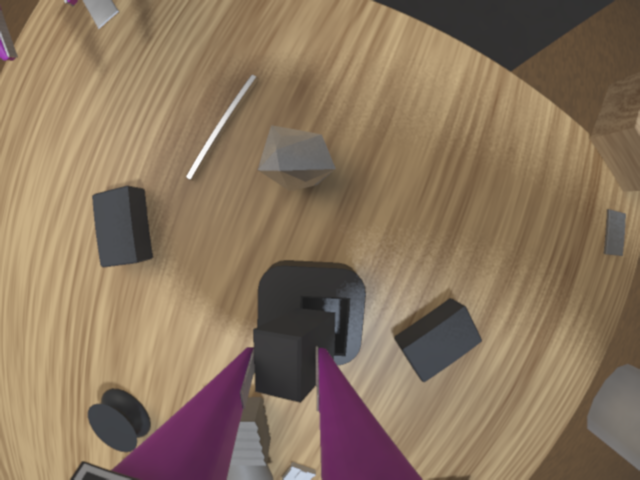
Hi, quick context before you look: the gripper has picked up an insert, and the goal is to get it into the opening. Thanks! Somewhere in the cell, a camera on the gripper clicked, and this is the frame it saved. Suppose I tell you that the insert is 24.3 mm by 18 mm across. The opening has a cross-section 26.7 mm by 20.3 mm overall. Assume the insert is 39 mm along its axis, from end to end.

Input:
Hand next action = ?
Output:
Tilt the insert's rear end 21.2 deg to the right and 5.6 deg further from the camera, pivoting on its tip. Turn it 2.3 deg clockwise, as seen from its rear end. Shift the insert 3.9 mm to the right and 2.5 mm nearer to the camera. Then guide it straight in.
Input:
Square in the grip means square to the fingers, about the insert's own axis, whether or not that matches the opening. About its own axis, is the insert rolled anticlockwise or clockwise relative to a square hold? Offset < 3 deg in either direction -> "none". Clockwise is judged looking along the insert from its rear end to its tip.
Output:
none
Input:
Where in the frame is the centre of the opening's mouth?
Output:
(323, 327)
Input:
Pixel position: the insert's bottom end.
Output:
(316, 336)
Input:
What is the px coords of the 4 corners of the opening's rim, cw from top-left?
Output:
(302, 297), (348, 299), (343, 354), (300, 352)
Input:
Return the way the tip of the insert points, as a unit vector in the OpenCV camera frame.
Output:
[0.34, 0.00, 0.94]
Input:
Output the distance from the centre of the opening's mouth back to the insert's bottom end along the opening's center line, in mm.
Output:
3.7 mm
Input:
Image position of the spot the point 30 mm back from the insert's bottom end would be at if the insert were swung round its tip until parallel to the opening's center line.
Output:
(317, 366)
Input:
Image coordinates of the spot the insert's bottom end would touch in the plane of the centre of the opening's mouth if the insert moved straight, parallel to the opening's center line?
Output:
(315, 333)
